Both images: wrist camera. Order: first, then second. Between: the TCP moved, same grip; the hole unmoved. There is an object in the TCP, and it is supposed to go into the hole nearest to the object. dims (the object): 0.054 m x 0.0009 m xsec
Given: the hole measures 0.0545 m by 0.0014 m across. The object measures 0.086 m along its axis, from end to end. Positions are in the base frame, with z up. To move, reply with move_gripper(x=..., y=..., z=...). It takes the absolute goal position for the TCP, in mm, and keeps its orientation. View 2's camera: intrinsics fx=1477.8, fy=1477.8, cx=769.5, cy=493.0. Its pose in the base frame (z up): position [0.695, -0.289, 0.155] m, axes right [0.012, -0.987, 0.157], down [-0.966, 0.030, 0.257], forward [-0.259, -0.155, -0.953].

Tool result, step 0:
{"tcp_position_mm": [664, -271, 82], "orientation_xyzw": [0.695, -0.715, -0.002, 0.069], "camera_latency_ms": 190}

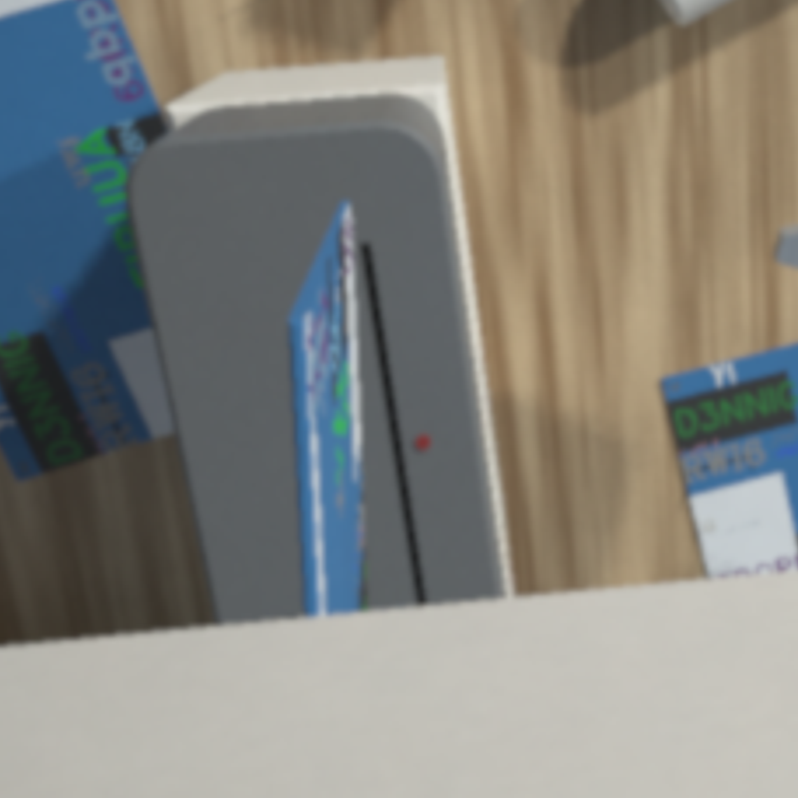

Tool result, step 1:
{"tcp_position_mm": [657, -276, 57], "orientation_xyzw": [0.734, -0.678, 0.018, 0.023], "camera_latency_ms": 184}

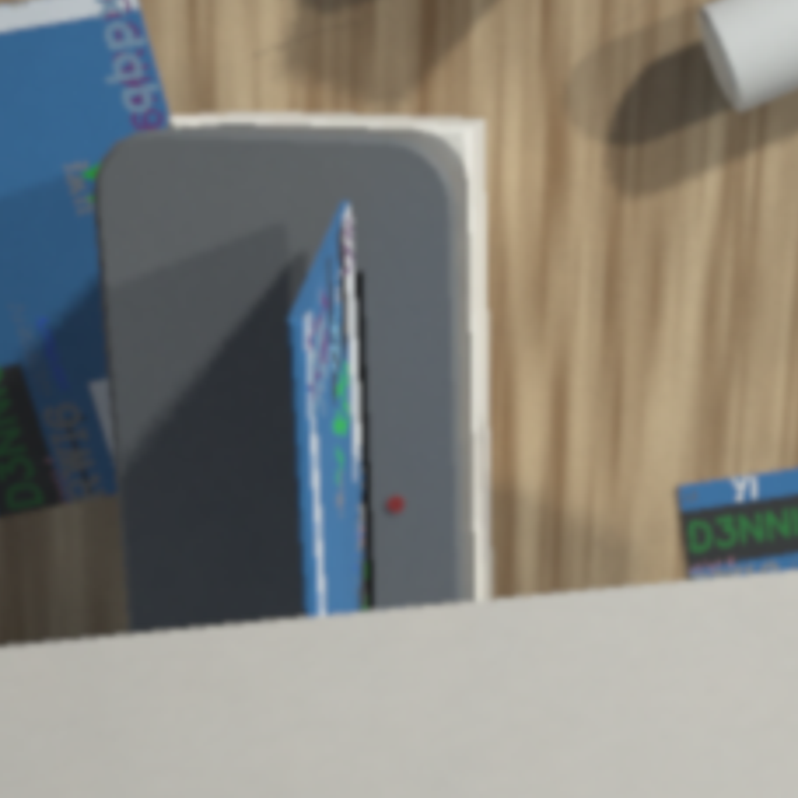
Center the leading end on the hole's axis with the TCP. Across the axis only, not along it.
move_gripper(x=649, y=-276, z=57)

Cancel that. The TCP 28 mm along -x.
move_gripper(x=629, y=-276, z=57)

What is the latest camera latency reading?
184 ms
